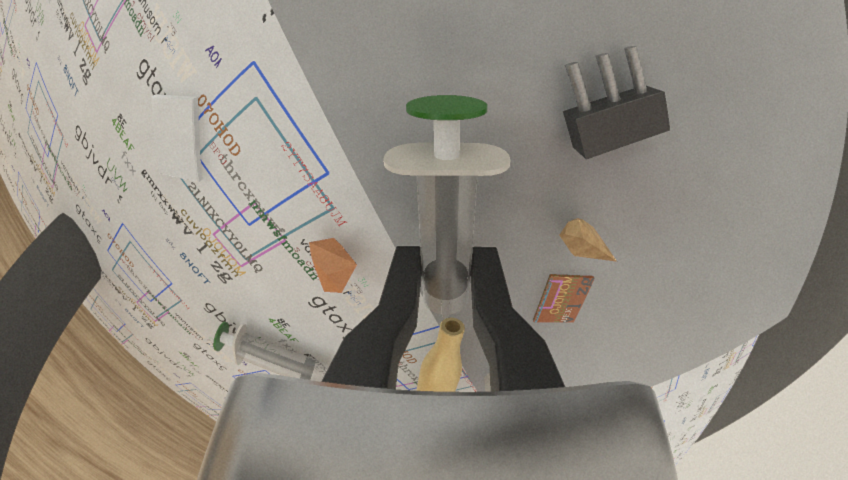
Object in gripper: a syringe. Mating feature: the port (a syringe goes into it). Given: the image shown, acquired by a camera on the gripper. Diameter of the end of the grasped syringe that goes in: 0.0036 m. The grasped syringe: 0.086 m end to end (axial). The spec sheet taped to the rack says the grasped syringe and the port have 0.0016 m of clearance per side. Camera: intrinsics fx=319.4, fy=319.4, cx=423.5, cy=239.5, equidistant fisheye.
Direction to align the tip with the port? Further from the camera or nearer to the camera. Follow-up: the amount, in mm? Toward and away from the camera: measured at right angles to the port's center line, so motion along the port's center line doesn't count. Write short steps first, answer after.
Tip at (445, 315), port at (452, 326)
Gap along the axis ≈ 5.5 mm
Pushed straight in, it lands at (443, 324)
Its miss has a component of 0.1 px further from the camera
Scale that way ≈ 1.72 px/mm
Offset = 0.1 / 1.72 = 0.1 mm
So: 0.1 mm nearer

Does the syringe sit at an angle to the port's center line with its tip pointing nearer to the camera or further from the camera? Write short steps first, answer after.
If it were straight, the syringe would be seen about 43° from end-on
It's seen about 38° from end-on
Its rear end leans 43 - 38 = 5° nearer to the camera, so its tip points further from the camera
So: further

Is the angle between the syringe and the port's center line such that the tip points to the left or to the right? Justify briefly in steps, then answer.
Tip at (445, 315)
50 mm back along its center line: (446, 217)
If it were straight, that would be at (466, 212)
The difference has a component of 18.1 px to the left
At about 3.11 px/mm, that's 18.1 / 3.11 = 5.8 mm
Its rear end leans asin(5.8 / 50) = 7° that way, so its tip points to the right
So: right

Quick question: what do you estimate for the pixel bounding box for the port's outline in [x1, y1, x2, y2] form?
[445, 320, 460, 332]

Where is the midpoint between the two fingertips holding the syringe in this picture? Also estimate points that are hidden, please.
(446, 258)

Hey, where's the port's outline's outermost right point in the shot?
(460, 327)

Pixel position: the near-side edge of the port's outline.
(451, 332)

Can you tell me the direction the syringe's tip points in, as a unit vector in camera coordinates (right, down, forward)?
[0.04, 0.78, 0.62]

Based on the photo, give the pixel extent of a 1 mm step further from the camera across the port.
1.7

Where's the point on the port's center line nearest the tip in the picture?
(454, 317)

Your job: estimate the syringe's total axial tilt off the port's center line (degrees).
9

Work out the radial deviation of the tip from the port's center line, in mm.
4.1
